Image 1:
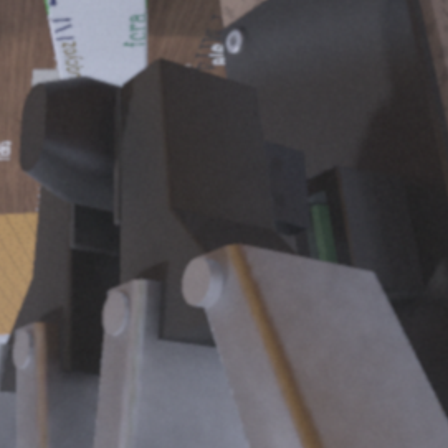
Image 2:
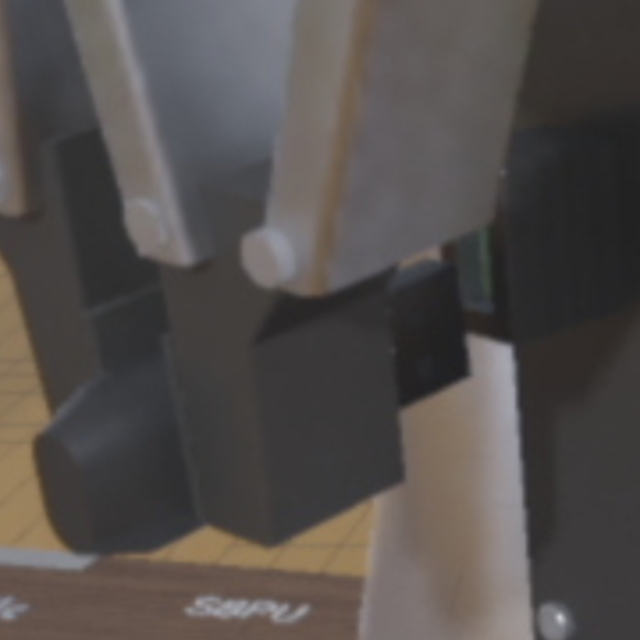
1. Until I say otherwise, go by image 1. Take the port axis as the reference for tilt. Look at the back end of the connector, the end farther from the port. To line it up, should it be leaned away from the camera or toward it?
Toward it

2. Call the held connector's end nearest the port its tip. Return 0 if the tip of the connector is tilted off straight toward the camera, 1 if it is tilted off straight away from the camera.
0

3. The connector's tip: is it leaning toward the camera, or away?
toward

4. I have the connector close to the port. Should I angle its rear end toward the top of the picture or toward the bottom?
Bottom

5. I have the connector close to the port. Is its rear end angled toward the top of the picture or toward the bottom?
Top

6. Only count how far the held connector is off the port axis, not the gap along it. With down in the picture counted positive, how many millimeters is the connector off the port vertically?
-5.5 mm

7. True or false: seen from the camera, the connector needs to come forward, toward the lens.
True
